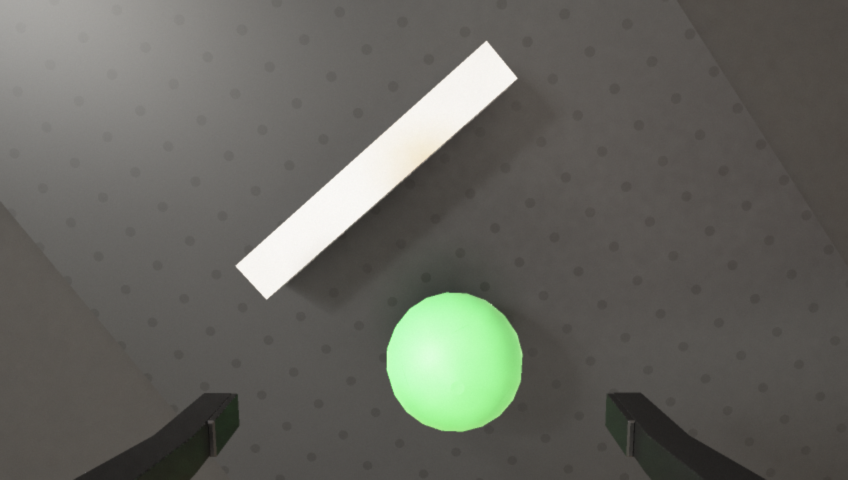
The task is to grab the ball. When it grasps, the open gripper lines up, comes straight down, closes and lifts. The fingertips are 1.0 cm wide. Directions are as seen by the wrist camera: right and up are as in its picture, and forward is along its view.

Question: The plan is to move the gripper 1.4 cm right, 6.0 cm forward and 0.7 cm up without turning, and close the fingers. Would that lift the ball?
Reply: Yes

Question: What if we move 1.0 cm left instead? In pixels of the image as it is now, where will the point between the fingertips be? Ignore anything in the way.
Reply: [387, 409]

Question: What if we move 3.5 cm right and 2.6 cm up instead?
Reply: [539, 323]

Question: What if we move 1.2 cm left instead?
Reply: [381, 409]

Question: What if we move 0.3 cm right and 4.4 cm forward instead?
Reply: [429, 372]

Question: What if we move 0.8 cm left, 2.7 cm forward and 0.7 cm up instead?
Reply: [399, 363]

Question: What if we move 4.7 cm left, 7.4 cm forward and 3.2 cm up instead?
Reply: [314, 281]

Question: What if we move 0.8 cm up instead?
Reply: [421, 382]

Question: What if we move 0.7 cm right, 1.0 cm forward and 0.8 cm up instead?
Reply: [442, 372]
